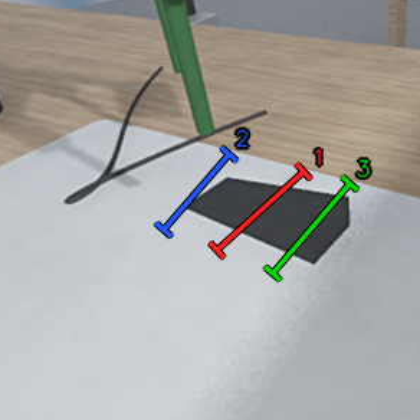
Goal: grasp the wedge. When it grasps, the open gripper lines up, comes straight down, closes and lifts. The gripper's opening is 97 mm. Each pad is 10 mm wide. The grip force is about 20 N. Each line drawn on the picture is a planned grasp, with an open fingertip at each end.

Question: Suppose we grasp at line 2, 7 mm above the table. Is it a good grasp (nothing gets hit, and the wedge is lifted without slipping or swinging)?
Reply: No.
